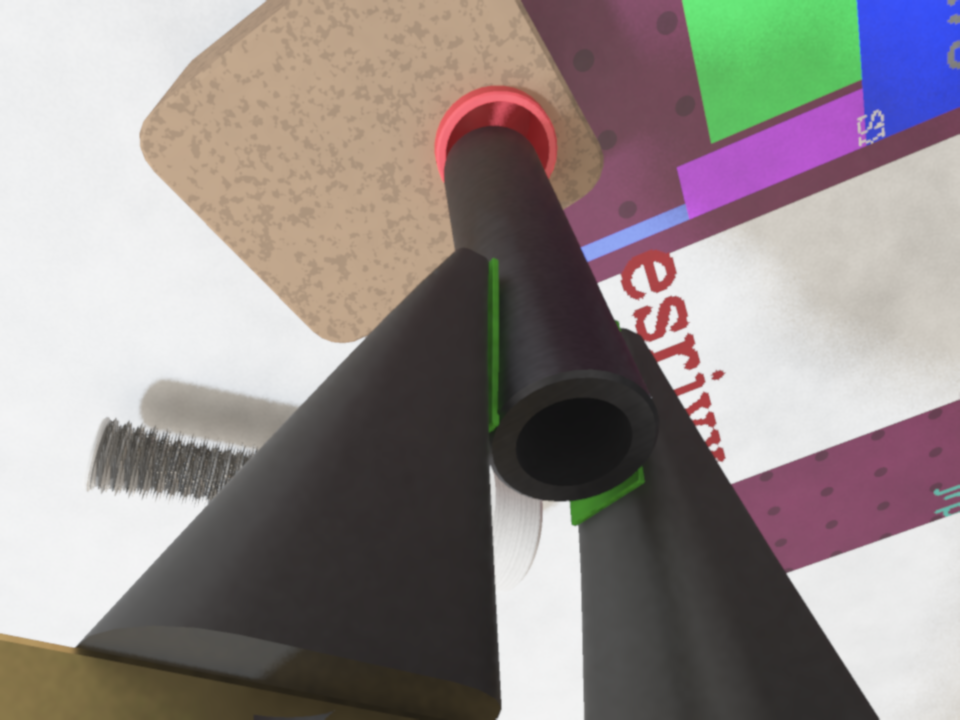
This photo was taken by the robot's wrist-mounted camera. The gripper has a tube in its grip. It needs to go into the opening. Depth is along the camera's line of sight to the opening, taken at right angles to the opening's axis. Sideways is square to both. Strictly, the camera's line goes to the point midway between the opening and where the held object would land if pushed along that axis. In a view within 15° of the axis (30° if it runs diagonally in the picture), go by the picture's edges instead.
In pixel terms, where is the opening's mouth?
[497, 154]

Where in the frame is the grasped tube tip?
[491, 174]

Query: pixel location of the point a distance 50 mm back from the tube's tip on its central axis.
[538, 325]

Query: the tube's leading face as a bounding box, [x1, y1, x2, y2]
[443, 125, 539, 219]

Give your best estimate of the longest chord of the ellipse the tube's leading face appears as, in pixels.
98 px

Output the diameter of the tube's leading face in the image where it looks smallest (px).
92 px

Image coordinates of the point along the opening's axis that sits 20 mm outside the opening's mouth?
[517, 198]

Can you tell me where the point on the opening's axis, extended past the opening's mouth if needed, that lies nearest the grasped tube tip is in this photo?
[500, 160]

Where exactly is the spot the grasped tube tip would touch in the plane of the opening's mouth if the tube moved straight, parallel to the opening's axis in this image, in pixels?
[489, 169]

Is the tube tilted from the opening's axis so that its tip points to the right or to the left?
Right

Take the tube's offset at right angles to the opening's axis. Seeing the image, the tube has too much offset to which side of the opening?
The left

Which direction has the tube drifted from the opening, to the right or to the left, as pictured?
It has drifted to the left.

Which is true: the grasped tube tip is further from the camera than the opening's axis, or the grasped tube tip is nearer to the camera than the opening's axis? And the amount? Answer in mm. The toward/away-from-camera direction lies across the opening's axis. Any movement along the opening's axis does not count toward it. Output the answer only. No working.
Further, 1.8 mm
